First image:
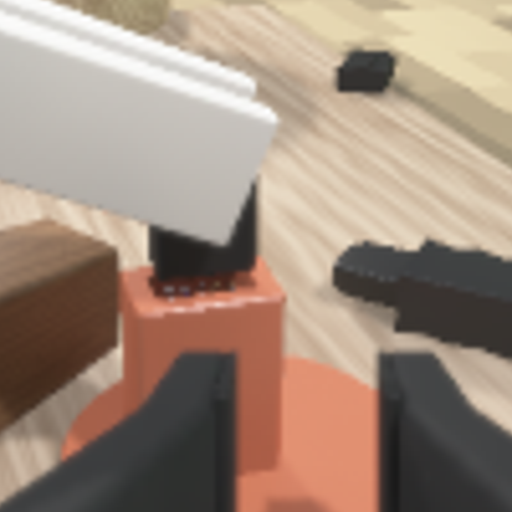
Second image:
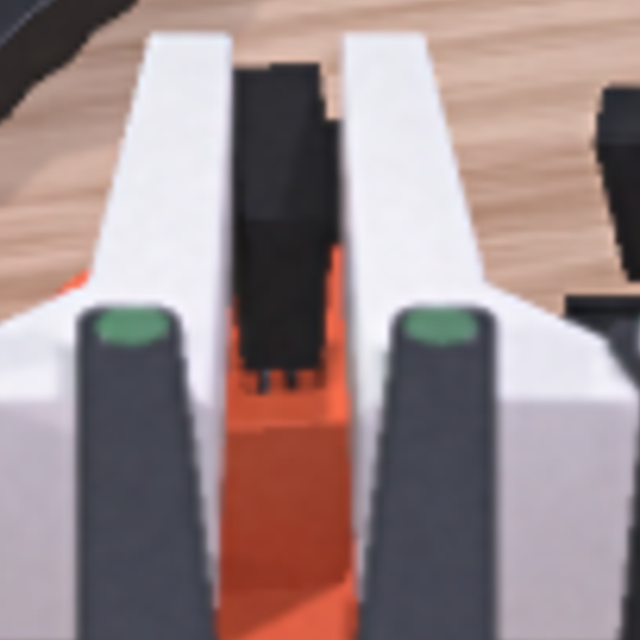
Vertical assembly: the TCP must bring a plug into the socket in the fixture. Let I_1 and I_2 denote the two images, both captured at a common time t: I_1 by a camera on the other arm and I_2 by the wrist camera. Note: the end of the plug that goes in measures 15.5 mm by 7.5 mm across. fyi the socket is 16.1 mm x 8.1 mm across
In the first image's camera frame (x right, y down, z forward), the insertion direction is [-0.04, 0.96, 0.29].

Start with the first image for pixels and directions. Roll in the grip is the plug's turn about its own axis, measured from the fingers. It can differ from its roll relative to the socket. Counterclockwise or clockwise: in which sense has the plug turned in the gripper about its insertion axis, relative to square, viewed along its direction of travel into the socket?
Counterclockwise

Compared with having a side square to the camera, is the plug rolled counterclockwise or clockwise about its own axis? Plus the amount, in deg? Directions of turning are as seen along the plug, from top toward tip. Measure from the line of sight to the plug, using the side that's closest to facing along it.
counterclockwise, 14°
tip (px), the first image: [203, 265]
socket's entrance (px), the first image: [202, 281]
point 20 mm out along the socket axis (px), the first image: [203, 161]
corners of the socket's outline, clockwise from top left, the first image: [145, 275], [245, 263], [259, 287], [156, 300]
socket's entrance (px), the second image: [275, 320]
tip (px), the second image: [275, 302]
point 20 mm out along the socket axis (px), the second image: [282, 185]
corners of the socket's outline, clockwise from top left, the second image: [225, 253], [310, 249], [328, 389], [239, 395]
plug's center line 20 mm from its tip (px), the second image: [281, 165]
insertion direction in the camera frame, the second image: [-0.03, 0.64, 0.77]
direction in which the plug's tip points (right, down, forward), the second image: [-0.03, 0.64, 0.77]
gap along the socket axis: 3 mm
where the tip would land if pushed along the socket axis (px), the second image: [274, 319]
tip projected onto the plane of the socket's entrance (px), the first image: [202, 281]
